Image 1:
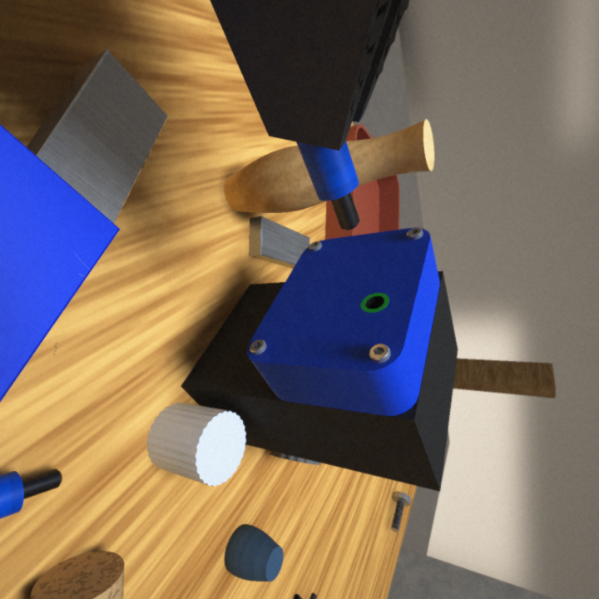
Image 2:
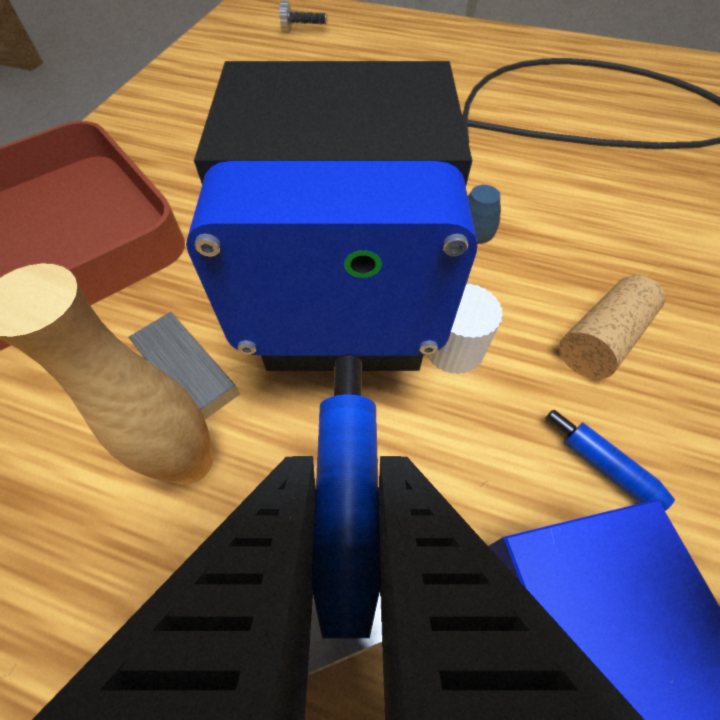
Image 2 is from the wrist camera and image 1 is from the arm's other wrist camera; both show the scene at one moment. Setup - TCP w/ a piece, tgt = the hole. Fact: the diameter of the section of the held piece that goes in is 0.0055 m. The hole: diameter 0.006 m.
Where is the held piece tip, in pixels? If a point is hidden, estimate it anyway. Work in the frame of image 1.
x=350, y=225
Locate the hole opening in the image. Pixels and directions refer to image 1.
x=374, y=302
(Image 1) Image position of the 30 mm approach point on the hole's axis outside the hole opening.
x=344, y=218
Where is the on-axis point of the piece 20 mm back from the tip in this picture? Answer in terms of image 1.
x=326, y=155
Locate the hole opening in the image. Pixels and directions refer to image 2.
x=362, y=264
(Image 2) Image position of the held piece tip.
x=348, y=359
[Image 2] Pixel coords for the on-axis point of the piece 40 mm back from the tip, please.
x=346, y=574
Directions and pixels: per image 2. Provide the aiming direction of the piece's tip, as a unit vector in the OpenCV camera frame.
[0.00, -0.86, 0.51]
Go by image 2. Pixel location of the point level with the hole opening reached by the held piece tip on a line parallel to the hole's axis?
x=349, y=266
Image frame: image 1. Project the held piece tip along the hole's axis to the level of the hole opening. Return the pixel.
x=375, y=295
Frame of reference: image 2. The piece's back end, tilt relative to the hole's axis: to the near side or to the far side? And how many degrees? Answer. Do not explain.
0 deg
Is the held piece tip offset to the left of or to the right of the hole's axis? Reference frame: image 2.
left
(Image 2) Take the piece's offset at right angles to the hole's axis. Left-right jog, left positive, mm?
-3.2 mm
